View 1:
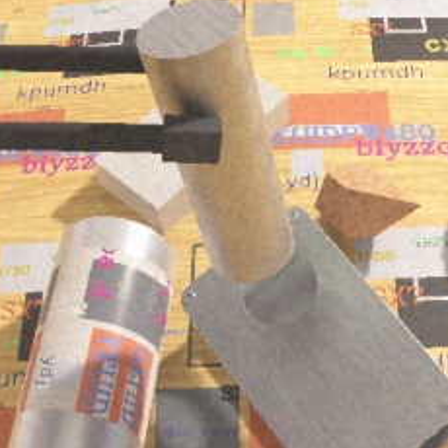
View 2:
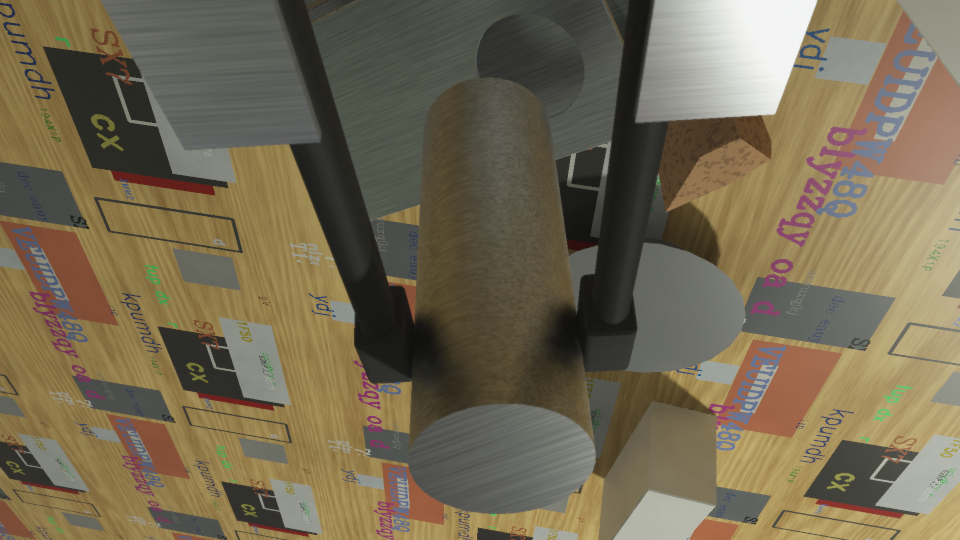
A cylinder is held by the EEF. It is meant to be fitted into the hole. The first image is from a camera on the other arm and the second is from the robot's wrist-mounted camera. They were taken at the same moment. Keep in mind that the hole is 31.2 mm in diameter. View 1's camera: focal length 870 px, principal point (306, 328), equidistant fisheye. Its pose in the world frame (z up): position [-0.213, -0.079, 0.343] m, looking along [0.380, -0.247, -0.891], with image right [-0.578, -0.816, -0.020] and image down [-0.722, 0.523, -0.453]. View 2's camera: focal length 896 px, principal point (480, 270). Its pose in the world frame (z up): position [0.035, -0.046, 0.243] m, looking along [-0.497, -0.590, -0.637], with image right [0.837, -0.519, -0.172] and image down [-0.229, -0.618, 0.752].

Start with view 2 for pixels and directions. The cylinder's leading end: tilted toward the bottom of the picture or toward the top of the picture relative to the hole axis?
up
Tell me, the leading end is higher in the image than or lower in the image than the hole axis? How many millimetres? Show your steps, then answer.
Leading end at (487, 133), hole at (528, 69)
Gap along the axis ≈ 38.7 mm
Pushed straight in, it lands at (528, 69)
Its miss has a component of 0.2 px toward the bottom of the picture
Scale that way ≈ 3.4 px/mm
Offset = 0.2 / 3.4 = 0.1 mm
Answer: 0.1 mm lower
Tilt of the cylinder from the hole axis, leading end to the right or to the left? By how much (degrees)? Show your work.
Leading end at (487, 133)
50 mm back along its center line: (493, 275)
If it were straight, that would be at (414, 247)
The difference has a component of 75.7 px to the right
At about 4.81 px/mm, that's 75.7 / 4.81 = 15.7 mm
Its rear end leans asin(15.7 / 50) = 18° that way, so its leading end points to the left
Answer: 18° left
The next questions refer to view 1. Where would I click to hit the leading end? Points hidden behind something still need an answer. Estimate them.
(251, 249)
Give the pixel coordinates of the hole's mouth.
(279, 287)
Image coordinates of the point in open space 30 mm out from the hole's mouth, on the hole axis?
(258, 258)
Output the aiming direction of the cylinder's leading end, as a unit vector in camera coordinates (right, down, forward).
[0.15, 0.60, 0.78]
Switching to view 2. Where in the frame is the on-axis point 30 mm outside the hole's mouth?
(497, 117)
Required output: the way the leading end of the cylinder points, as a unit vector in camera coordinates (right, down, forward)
[-0.02, -0.68, 0.73]
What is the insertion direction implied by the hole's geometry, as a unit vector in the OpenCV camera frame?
[0.30, -0.57, 0.76]
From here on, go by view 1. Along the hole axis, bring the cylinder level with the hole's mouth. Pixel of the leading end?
(279, 287)
